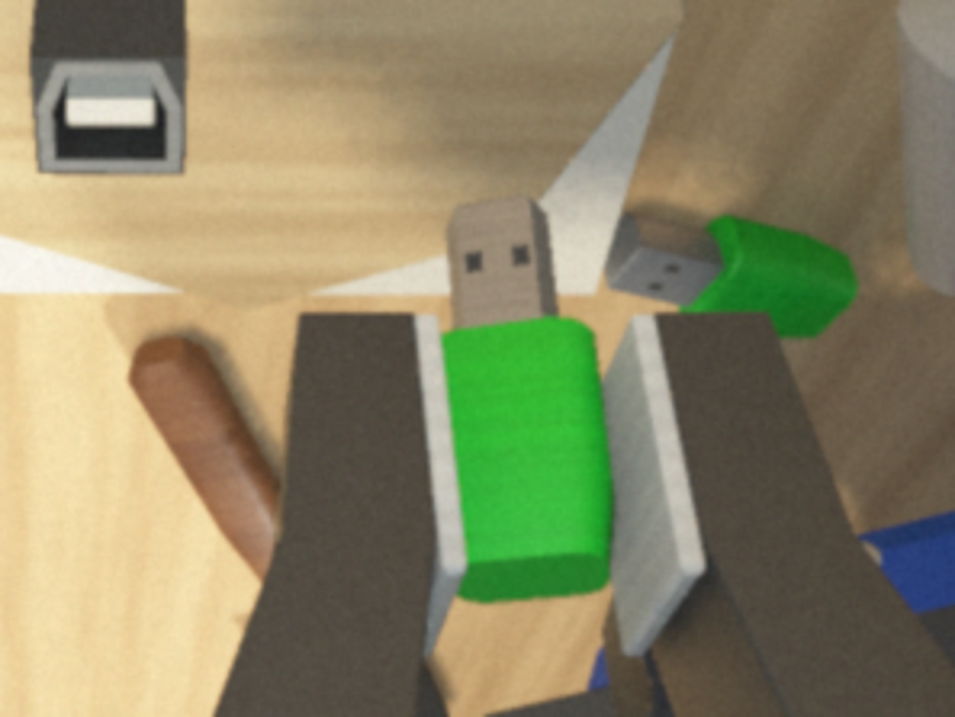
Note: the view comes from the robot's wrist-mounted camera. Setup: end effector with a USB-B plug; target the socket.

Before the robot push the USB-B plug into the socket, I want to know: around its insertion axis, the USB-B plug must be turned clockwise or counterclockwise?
Clockwise
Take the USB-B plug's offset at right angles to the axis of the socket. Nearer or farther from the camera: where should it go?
nearer
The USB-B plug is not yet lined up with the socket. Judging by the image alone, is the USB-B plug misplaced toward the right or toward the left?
Toward the right
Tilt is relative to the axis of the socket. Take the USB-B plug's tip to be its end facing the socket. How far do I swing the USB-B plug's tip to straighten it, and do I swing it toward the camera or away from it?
13°, away from the camera
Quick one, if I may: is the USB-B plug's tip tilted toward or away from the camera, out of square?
Toward
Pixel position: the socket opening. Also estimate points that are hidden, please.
(109, 118)
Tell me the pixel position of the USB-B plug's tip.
(496, 223)
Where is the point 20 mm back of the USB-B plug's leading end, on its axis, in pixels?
(517, 447)
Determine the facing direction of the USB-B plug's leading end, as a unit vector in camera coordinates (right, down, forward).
[0.02, -0.89, 0.45]
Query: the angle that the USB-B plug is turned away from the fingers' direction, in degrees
4
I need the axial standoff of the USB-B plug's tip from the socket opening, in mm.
1.2
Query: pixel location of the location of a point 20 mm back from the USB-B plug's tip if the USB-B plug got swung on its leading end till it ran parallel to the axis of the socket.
(535, 412)
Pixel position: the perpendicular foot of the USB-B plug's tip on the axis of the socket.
(109, 128)
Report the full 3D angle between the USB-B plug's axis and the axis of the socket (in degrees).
13
